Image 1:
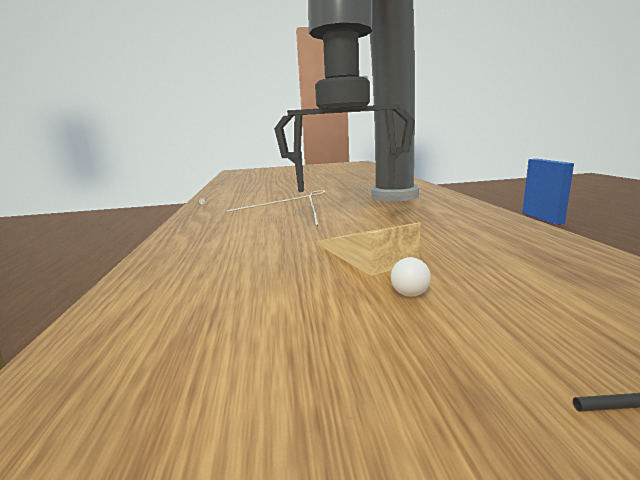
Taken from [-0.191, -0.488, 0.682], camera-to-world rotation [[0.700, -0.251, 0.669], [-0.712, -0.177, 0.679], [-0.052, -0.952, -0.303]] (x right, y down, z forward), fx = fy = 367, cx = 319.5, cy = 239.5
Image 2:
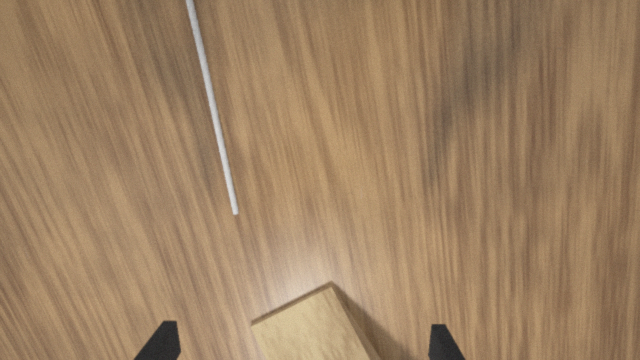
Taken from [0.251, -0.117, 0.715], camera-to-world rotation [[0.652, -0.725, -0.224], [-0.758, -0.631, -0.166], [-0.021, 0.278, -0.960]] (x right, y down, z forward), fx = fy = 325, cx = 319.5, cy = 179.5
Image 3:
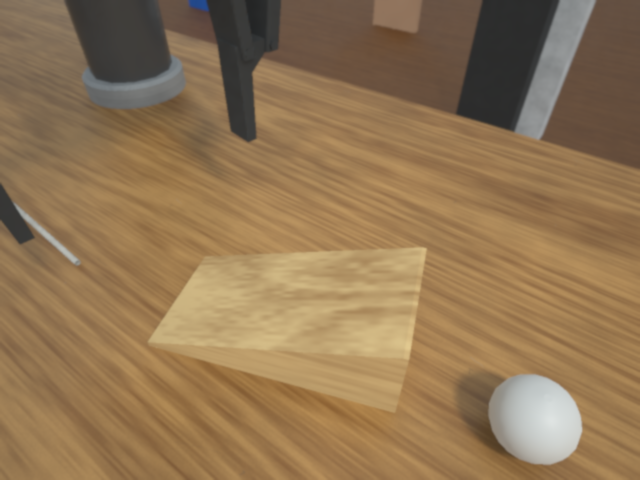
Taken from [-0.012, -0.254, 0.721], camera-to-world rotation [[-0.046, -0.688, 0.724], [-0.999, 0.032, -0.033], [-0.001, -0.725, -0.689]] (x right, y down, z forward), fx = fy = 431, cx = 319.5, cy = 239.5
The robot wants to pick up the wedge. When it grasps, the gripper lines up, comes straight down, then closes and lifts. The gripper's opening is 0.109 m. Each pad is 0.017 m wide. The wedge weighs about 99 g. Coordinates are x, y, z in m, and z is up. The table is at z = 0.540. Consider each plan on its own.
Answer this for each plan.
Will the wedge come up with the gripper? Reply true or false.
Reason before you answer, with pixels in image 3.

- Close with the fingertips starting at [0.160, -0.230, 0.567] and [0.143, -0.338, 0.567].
Open fingertips: [261, 229] and [470, 245]
Their height above the table: 0.027 m
Way in: clear.
Between the pads: nothing. They close 0.005 m to the side of it.
Answer: false

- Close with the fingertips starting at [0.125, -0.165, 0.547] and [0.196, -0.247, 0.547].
Open fingertips: [130, 309] and [294, 213]
Their height above the table: 0.007 m
Way in: clear.
The fingers overlap it by 0.003 m from their tips.
They meet a corner or a slope.
That's too steep for friction to hold.
Answer: false

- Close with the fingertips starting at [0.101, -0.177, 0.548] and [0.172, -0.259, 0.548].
Open fingertips: [141, 349] and [314, 237]
Their height above the table: 0.008 m
Way in: clear.
The fingers overlap it by 0.012 m from their tips.
They meet a corner or a slope.
That's too steep for friction to hold.
Answer: false

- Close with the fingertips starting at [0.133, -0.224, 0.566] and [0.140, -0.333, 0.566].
Open fingertips: [246, 267] and [461, 250]
Their height above the table: 0.026 m
Way in: clear.
The fingers overlap it by 0.013 m from their tips.
They meet a corner or a slope.
That's too steep for friction to hold.
Answer: false

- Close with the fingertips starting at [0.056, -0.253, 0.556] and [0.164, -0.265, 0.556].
Open fingertips: [308, 433] and [324, 236]
Their height above the table: 0.016 m
Way in: clear.
The fingers overlap it by 0.018 m from their tips.
Width at the pads: 0.063 m
Once gripped, the pads press on it about 10° from head-on.
Weight: about 99 g
Center of mass: [319, 315], 0.002 m horizontally from the middle of where it's gripped
The pads can hold that.
Answer: true

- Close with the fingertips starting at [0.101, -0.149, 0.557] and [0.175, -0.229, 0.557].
Open fingertips: [71, 340] and [261, 224]
Their height above the table: 0.017 m
Way in: clear.
Between the pads: nothing. They close 0.006 m short of it.
Answer: false
